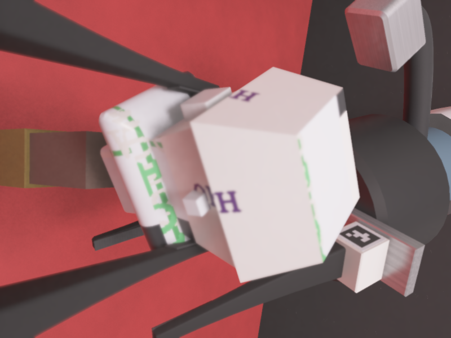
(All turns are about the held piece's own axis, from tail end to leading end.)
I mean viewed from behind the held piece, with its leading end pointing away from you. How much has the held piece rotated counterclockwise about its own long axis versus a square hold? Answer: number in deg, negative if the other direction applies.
27
